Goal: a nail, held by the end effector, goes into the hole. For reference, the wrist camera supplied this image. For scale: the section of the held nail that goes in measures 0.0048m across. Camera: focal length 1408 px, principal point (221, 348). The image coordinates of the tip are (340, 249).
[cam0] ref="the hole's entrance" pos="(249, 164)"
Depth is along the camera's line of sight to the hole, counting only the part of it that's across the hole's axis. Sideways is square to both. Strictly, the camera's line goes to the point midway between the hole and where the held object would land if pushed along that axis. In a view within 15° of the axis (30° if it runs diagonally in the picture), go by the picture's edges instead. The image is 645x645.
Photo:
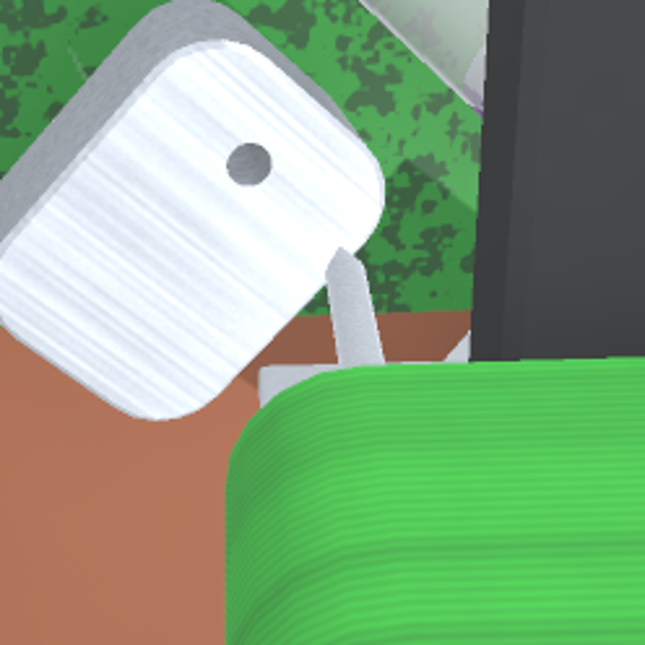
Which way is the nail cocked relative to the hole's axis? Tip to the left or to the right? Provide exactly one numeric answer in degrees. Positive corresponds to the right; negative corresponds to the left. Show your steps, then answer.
Tip at (340, 249)
20 mm back along its center line: (354, 322)
If it were straight, that would be at (381, 320)
The difference has a component of 25.1 px to the left
At about 8.98 px/mm, that's 25.1 / 8.98 = 2.8 mm
Its tail end leans asin(2.8 / 20) = 8° that way, so its tip points to the right
Answer: +8

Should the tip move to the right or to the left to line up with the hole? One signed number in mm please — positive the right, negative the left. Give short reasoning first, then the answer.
Tip at (340, 249), hole at (249, 164)
Gap along the axis ≈ 31.7 mm
Pushed straight in, it lands at (290, 161)
Its miss has a component of 37.7 px to the right
Scale that way ≈ 6.98 px/mm
Offset = 37.7 / 6.98 = 5.4 mm
Answer: -5.4

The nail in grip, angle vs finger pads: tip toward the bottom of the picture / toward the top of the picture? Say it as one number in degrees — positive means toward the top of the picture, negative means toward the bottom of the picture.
0

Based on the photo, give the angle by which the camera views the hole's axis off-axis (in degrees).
23°

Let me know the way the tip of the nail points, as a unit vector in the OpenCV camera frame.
[0.00, -0.47, 0.88]

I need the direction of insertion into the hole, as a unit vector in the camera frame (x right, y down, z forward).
[-0.16, -0.46, 0.87]
